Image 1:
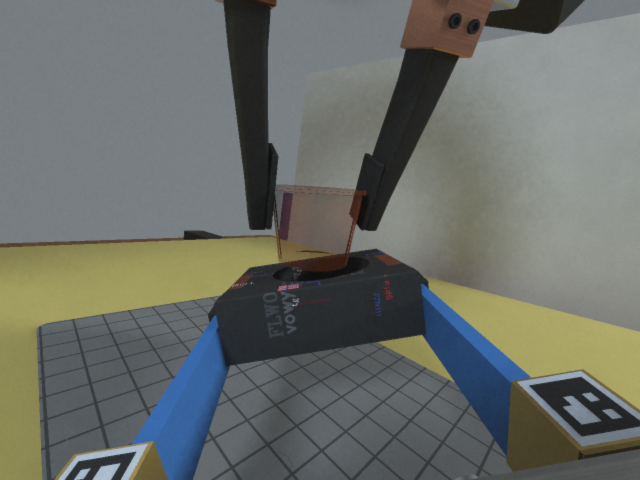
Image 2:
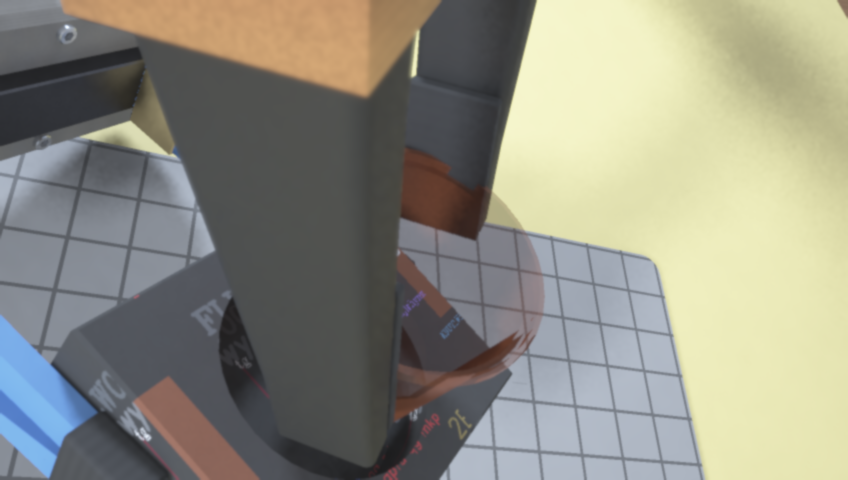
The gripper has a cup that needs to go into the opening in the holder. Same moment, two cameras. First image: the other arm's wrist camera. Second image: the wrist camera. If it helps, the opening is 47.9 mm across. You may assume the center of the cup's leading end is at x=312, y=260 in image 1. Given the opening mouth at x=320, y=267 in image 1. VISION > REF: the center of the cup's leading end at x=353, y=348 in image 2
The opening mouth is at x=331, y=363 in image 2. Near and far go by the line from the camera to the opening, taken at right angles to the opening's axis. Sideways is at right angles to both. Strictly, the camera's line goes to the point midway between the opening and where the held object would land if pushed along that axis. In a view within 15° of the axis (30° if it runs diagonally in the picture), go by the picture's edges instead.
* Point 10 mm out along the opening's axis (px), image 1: x=318, y=247
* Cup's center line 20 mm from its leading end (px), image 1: x=315, y=220
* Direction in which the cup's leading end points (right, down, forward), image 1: [-0.06, 0.98, 0.21]
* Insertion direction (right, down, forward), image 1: [0.14, 0.98, 0.11]
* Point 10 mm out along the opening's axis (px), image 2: x=357, y=339
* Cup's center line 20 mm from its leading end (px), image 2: x=389, y=299
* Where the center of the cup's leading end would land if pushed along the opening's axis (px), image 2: x=343, y=357
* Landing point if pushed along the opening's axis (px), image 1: x=313, y=268
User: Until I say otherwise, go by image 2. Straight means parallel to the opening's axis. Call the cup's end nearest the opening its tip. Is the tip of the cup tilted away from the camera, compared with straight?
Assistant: Yes
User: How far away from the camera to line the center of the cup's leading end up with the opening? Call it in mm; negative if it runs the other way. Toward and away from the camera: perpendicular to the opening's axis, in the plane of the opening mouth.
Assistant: -3.5
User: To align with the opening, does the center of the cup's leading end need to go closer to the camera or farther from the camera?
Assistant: Closer
